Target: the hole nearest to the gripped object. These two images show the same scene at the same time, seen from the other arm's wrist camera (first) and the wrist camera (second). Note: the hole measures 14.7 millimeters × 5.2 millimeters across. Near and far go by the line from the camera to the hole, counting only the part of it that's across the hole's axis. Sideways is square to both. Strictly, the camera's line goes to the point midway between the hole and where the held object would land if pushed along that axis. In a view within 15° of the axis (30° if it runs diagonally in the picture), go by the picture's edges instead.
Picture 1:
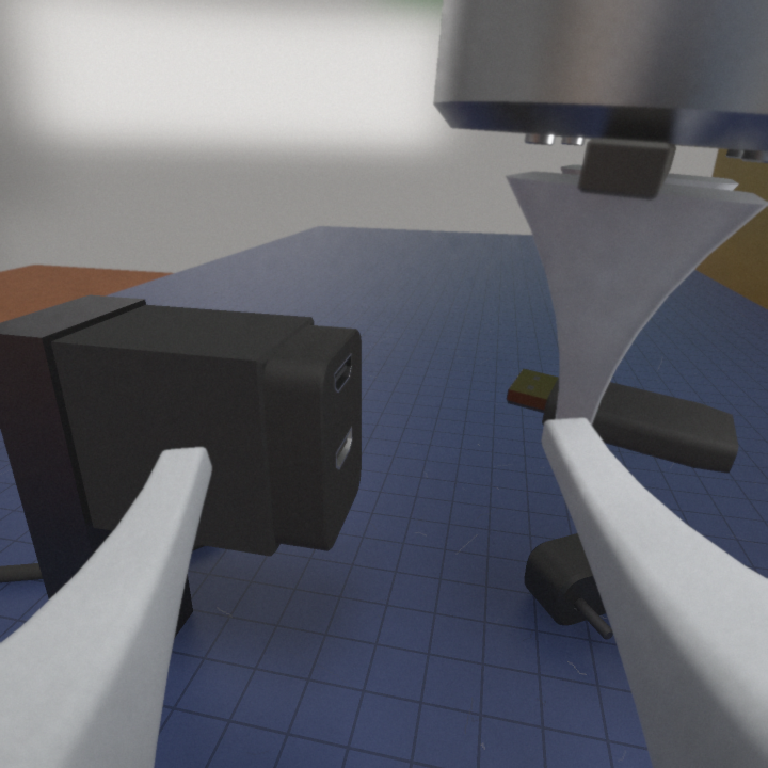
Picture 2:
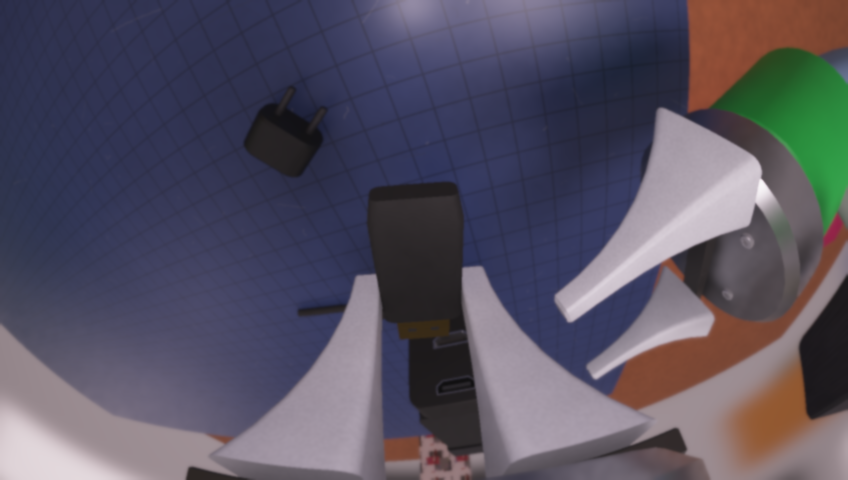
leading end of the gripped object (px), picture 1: (513, 386)
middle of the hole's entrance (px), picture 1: (343, 374)
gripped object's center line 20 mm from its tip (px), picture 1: (601, 409)
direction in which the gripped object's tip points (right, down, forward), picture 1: [-0.89, -0.25, 0.38]
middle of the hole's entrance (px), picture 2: (455, 385)
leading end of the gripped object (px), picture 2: (423, 332)
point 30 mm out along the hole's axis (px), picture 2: (434, 349)
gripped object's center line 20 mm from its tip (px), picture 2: (420, 282)
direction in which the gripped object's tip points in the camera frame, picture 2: [0.05, 0.80, 0.60]
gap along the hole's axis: 42.1 mm
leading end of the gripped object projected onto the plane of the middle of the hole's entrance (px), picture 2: (456, 387)
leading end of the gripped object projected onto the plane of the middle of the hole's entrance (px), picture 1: (343, 370)

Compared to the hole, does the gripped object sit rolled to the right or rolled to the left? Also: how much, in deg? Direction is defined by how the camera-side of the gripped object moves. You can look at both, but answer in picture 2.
2 degrees right

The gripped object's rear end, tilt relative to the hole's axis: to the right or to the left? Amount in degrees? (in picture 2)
15 degrees right

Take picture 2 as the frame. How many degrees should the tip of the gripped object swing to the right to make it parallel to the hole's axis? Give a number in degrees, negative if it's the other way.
15

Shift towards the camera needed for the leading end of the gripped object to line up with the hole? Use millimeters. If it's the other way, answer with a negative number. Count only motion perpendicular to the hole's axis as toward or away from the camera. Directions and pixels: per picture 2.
-1.0

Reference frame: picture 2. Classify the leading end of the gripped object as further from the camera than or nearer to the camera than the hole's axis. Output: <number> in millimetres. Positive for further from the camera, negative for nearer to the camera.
-1.0
